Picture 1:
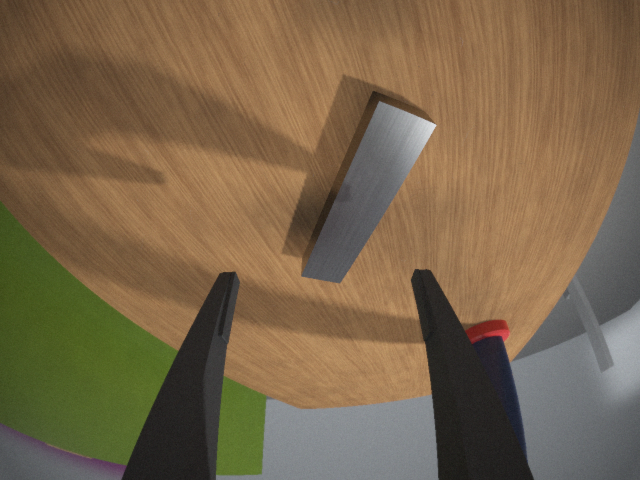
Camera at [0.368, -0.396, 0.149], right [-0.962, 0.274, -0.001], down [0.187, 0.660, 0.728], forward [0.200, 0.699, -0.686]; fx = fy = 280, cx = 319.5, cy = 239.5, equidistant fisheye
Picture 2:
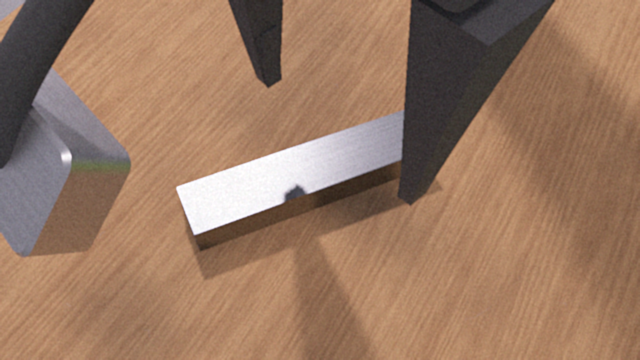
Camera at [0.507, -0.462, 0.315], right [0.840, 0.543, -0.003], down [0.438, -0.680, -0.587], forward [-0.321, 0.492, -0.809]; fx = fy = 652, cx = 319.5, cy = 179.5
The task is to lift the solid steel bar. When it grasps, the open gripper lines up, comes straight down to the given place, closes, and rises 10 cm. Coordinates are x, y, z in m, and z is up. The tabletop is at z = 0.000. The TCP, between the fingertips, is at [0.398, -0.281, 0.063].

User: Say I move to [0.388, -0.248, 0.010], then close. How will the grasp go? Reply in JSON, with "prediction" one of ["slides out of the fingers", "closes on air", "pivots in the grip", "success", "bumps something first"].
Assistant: {"prediction": "pivots in the grip"}

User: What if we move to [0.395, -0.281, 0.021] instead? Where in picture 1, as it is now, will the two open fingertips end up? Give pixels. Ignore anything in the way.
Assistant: [254, 222] and [402, 220]

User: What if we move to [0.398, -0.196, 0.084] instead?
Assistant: [291, 363] and [416, 358]

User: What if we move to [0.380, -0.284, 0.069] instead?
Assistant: [265, 276] and [448, 272]

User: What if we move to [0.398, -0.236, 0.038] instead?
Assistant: [274, 284] and [406, 281]

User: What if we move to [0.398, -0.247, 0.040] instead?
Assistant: [268, 278] and [406, 275]

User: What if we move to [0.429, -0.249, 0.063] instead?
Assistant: [222, 309] and [365, 310]

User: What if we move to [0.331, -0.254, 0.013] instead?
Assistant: [361, 222] and [483, 222]

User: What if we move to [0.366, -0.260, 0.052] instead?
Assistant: [306, 272] and [457, 267]
